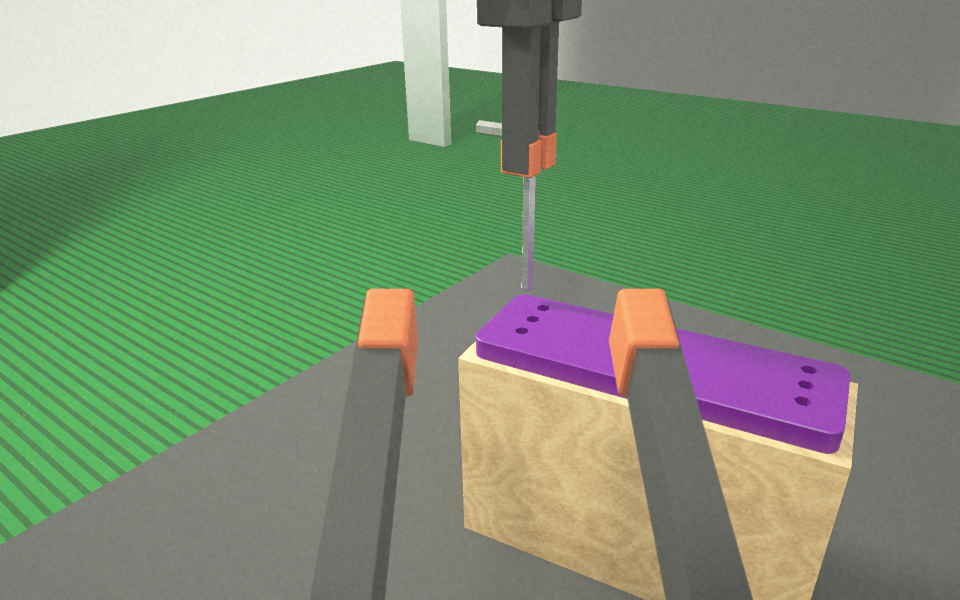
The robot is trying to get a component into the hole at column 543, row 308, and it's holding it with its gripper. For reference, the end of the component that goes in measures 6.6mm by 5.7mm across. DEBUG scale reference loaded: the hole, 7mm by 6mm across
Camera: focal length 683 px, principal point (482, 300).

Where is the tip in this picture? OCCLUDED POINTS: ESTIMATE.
(527, 288)
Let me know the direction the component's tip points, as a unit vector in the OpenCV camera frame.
[0.01, 0.88, 0.47]
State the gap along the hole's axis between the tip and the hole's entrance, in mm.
7.1 mm
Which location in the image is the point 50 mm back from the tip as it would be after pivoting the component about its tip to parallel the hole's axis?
(528, 195)
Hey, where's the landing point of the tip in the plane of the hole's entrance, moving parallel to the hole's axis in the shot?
(527, 300)
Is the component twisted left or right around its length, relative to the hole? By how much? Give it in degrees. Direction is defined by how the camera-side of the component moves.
Hard to tell from this view: somewhere between 26° left and 11° right. I'd look again from closer, or from another side.
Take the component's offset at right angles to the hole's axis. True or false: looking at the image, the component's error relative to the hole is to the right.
False
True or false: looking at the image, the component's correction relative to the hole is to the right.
True
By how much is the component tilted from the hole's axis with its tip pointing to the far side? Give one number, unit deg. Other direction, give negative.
0
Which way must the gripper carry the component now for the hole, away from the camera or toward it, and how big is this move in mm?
Toward the camera, 7.6 mm.
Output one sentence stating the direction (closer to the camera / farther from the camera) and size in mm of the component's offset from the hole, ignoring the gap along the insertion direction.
The component is 7.6 mm farther from the camera.
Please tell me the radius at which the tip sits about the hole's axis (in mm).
11.3 mm
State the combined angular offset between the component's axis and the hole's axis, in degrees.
0°
